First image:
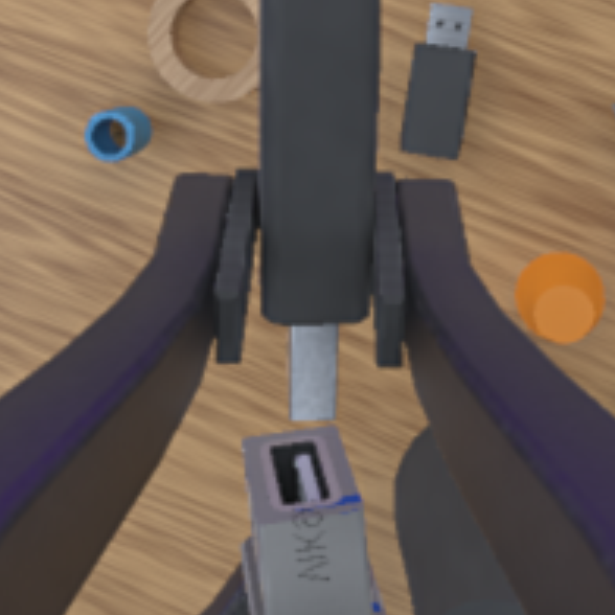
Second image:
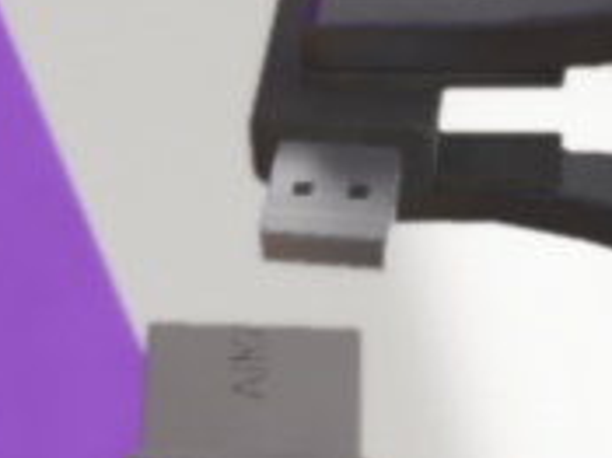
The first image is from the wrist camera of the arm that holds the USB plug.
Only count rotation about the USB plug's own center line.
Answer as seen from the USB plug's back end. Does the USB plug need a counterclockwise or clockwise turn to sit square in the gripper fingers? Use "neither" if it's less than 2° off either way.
Clockwise
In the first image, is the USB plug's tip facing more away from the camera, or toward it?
Away
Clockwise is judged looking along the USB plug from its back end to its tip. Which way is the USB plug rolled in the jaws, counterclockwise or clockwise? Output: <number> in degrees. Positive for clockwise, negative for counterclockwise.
-4
